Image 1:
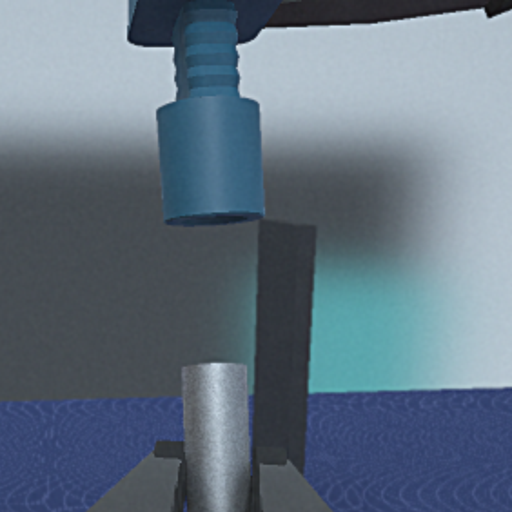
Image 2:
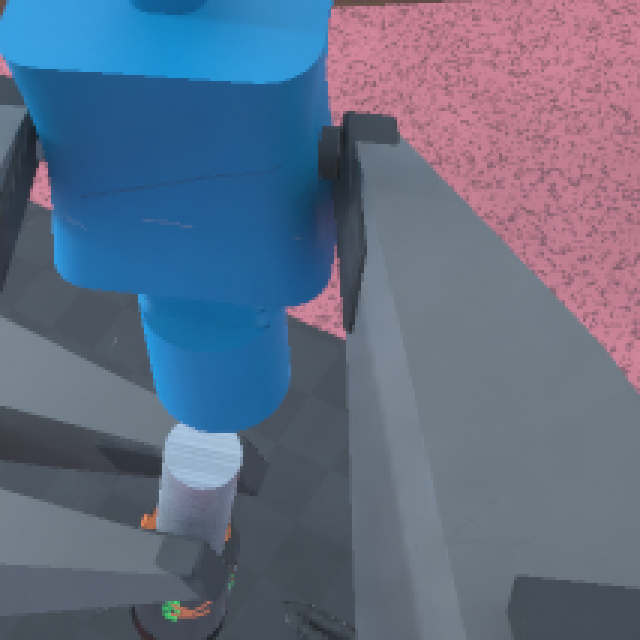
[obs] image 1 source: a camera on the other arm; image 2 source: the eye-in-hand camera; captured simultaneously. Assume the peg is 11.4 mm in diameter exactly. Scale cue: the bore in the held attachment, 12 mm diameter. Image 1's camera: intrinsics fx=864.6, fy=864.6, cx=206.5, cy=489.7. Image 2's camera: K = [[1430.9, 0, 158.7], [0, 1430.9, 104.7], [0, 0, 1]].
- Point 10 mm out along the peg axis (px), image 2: (208, 420)
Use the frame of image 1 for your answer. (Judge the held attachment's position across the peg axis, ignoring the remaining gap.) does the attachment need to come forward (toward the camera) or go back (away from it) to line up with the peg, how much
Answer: forward, 1.1 mm
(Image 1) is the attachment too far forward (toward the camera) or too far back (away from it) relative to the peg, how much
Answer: too far back, 1.1 mm
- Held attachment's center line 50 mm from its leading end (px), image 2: (186, 112)
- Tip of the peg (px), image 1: (214, 367)
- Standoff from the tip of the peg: 25.9 mm
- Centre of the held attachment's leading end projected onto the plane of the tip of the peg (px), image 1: (219, 368)
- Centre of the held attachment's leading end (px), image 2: (222, 374)
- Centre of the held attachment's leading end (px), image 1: (214, 220)
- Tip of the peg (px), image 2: (203, 451)
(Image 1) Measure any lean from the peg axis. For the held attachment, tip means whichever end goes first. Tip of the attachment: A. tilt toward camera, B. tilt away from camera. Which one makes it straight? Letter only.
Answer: A
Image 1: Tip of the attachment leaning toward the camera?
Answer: No
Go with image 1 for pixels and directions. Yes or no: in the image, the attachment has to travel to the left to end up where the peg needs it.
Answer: Yes
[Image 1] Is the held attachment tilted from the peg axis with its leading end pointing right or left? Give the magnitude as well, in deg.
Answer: Right, 1.4°
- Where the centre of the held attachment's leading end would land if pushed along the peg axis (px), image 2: (208, 460)
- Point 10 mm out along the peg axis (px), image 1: (212, 310)
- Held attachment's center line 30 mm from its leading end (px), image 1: (203, 36)
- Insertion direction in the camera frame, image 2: [-0.05, 0.63, 0.78]
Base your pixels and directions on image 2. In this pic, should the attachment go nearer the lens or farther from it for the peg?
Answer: Farther
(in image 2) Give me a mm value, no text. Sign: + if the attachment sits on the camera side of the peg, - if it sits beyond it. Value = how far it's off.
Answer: 1.2
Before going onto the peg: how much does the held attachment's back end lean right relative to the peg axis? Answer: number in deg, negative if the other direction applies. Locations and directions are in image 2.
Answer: -9.6
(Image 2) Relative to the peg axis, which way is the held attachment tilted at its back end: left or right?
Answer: Left
